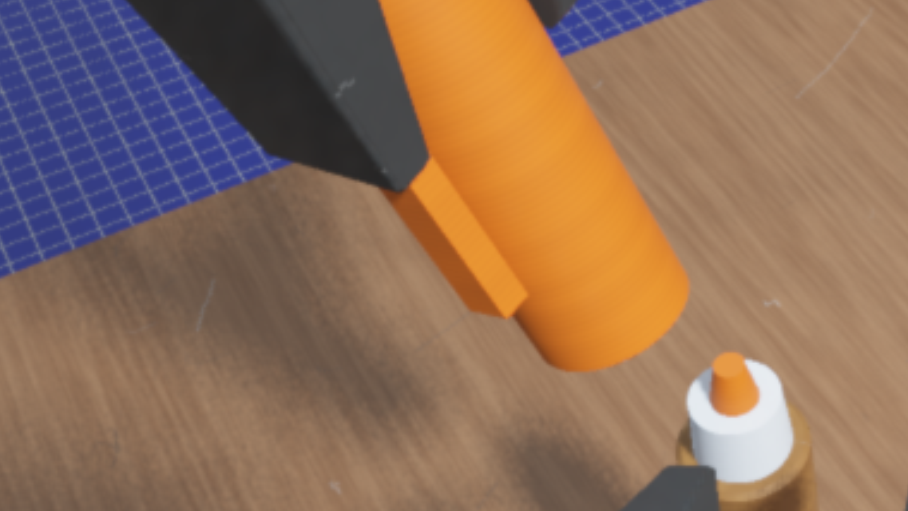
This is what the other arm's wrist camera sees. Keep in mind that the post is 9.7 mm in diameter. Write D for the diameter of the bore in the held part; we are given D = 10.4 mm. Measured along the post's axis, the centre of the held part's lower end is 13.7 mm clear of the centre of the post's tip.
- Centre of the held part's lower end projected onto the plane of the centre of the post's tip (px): (641, 413)
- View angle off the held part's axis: 55°

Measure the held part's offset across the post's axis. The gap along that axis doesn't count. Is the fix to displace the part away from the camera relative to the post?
Yes

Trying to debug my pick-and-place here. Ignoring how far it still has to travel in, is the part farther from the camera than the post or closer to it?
Closer
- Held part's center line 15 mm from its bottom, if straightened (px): (579, 184)

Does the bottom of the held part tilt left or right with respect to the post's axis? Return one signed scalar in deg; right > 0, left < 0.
14

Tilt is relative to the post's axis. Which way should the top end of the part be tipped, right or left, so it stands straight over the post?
It should be tipped right.
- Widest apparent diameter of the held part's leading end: 166 px
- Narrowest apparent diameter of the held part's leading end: 92 px
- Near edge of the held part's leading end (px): (619, 365)

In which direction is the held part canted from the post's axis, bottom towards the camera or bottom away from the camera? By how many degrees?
12° towards
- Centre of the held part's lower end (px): (614, 314)
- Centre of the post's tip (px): (729, 364)

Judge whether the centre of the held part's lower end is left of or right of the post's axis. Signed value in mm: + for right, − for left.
-8.4

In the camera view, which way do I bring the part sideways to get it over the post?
To the right
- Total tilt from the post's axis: 18°
